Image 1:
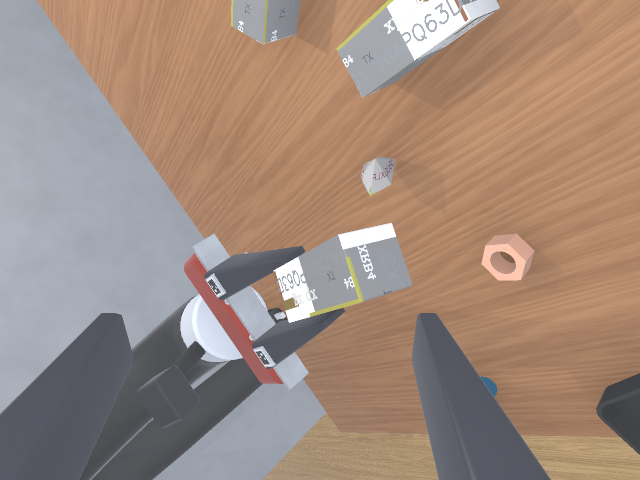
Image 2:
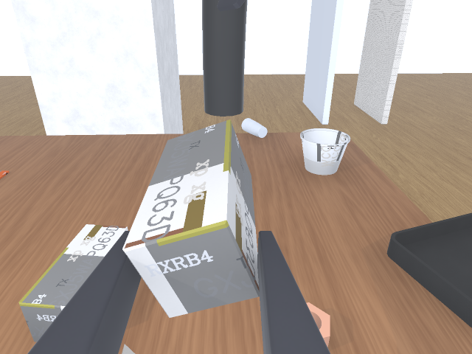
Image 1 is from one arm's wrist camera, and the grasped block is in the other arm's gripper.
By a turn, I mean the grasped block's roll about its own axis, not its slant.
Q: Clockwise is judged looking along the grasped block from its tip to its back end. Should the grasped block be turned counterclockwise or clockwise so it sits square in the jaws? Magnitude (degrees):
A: counterclockwise, 19.2°

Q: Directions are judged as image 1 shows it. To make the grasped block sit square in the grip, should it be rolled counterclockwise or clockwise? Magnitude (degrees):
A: counterclockwise, 19.2°
